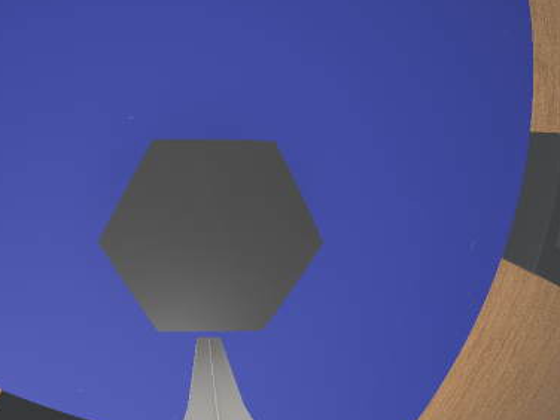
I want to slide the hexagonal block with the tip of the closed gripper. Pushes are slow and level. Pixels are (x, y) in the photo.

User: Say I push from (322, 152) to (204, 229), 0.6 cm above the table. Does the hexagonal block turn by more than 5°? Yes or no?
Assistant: No
